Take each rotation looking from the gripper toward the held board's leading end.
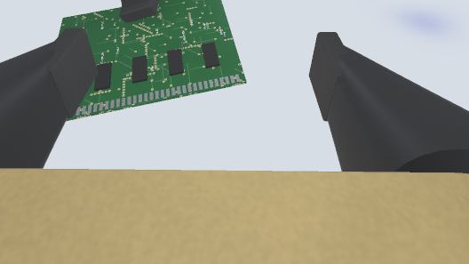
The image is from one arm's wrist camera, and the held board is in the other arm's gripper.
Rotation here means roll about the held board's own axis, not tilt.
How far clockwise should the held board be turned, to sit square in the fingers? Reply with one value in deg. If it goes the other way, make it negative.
15.8
